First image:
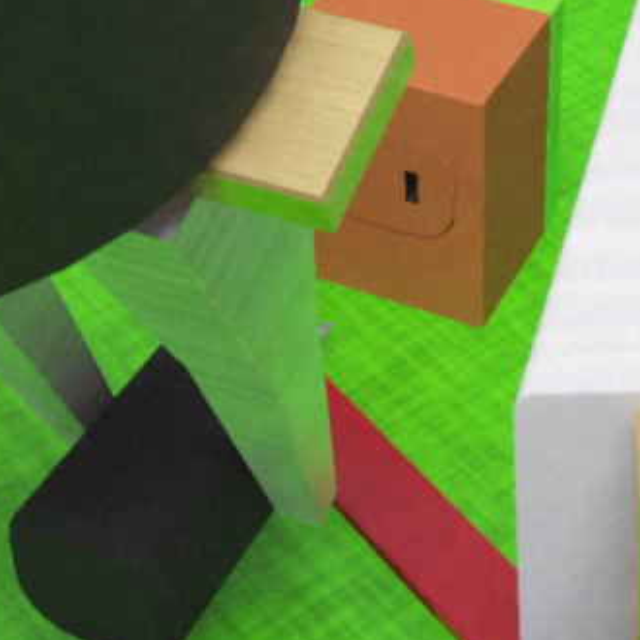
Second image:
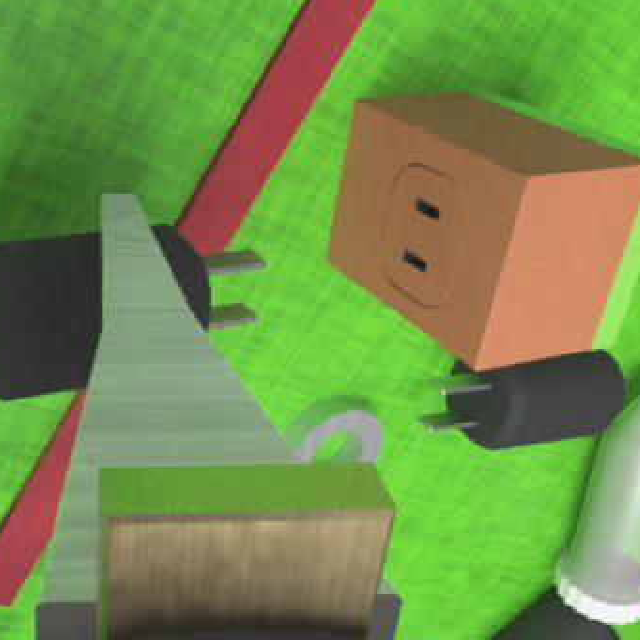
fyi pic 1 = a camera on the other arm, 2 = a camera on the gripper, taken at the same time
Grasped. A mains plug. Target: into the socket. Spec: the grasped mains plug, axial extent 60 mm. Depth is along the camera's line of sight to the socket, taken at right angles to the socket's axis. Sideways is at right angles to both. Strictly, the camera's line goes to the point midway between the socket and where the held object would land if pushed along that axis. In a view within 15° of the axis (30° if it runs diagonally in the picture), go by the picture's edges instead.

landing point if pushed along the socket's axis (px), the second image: (421, 262)
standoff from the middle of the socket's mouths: 43 mm
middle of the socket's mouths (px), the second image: (421, 235)
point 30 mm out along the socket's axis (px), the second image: (305, 250)
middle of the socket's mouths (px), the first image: (381, 178)
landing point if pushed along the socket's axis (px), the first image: (408, 178)
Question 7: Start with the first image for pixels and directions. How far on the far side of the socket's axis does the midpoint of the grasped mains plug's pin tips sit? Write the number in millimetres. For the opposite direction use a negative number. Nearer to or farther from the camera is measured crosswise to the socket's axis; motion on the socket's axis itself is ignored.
-5
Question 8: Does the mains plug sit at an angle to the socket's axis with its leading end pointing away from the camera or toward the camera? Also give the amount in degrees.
0 degrees
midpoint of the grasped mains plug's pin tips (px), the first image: (296, 323)
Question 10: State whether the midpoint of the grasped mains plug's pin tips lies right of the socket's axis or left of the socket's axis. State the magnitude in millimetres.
right, 4 mm
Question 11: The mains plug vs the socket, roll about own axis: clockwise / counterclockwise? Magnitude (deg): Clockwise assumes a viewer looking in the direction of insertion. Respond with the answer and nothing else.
clockwise, 1 degree
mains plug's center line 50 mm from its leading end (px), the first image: (126, 543)
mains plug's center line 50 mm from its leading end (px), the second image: (29, 317)
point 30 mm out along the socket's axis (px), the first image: (304, 276)
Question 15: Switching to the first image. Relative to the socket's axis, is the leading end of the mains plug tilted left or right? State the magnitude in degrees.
0 degrees
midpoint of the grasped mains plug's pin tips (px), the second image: (255, 285)
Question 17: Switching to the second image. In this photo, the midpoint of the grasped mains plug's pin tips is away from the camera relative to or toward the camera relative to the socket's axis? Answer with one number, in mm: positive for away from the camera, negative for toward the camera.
1
